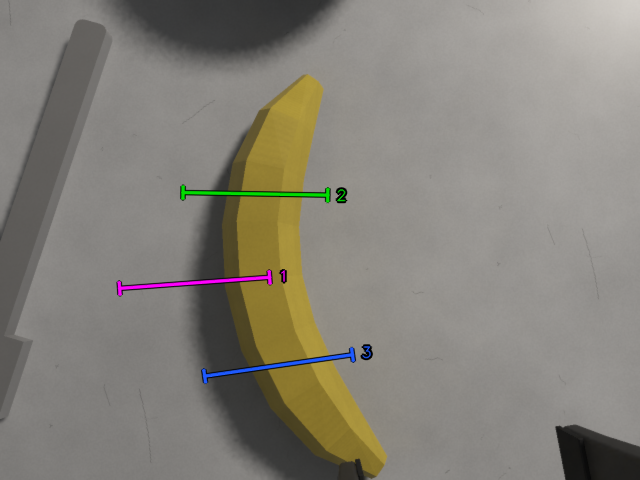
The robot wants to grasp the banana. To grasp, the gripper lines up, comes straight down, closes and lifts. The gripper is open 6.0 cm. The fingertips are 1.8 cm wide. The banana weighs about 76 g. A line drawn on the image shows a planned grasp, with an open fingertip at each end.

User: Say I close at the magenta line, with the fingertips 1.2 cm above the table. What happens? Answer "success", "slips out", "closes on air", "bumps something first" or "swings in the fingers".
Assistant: bumps something first
